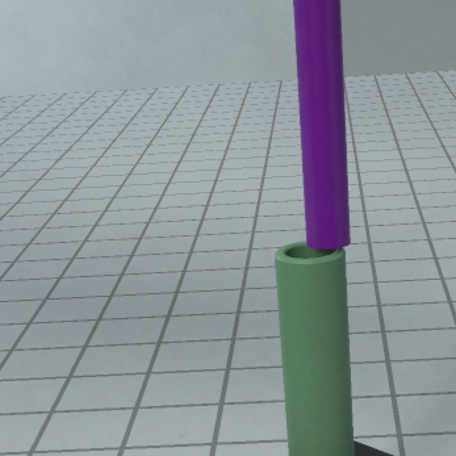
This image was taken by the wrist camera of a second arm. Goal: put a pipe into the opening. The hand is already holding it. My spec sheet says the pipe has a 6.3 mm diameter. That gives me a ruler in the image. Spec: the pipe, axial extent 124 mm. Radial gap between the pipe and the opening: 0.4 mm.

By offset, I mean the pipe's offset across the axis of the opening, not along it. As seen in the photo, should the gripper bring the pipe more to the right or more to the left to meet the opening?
It should bring it more to the left.
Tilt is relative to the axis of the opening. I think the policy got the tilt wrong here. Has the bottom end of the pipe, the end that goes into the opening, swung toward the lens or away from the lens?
toward
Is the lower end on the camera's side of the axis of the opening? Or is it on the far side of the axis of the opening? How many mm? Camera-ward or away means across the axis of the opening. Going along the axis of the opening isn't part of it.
1.1 mm to the far side
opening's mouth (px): (309, 250)
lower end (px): (328, 244)
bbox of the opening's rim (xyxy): [285, 242, 334, 258]
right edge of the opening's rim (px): (334, 248)
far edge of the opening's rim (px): (309, 242)
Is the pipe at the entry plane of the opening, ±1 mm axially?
yes
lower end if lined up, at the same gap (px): (309, 247)
